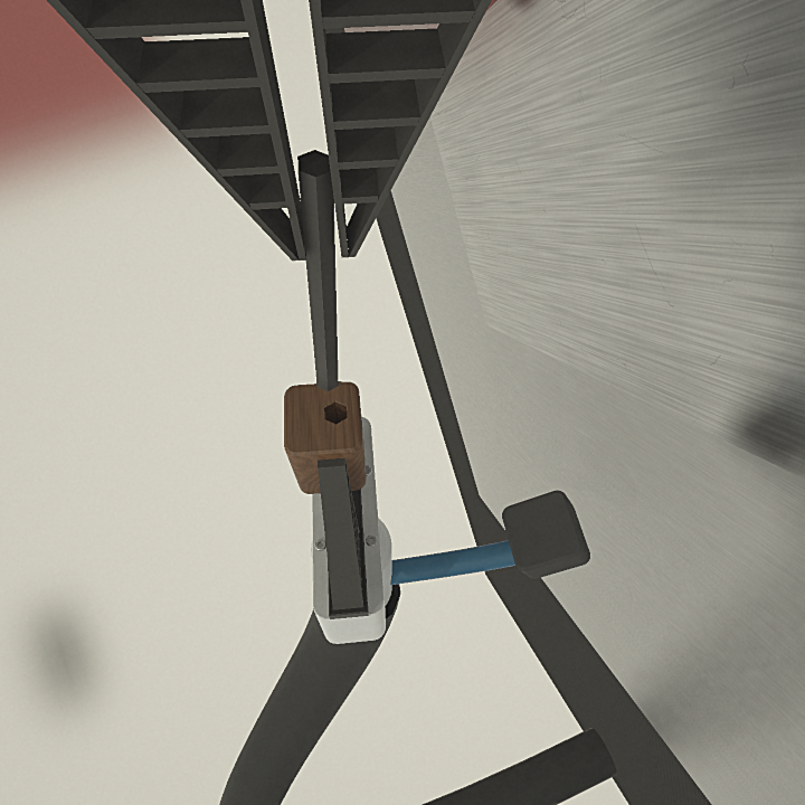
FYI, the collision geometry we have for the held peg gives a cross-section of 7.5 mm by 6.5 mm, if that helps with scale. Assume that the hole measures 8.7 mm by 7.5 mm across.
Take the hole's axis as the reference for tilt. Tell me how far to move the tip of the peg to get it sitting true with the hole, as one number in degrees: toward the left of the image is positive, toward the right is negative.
-4°
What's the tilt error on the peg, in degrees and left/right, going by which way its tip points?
4° left
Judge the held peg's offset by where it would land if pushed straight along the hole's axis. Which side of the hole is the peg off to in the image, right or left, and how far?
Left, 0.8 mm
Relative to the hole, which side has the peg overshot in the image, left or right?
Left
